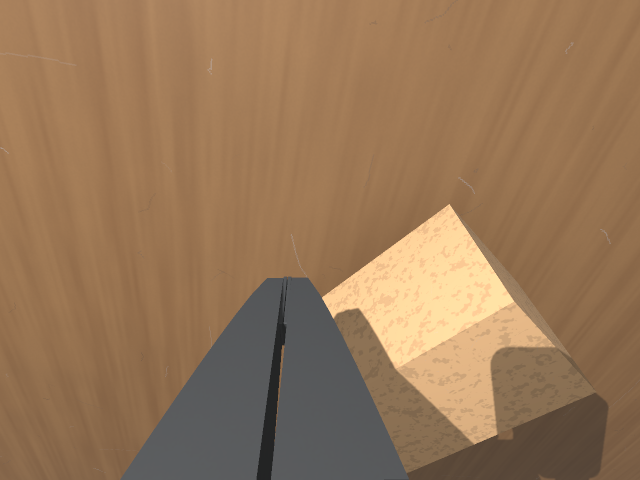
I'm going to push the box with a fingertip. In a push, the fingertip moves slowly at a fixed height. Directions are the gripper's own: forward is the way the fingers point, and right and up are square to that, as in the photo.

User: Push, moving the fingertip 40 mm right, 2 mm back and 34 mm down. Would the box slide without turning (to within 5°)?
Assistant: Yes
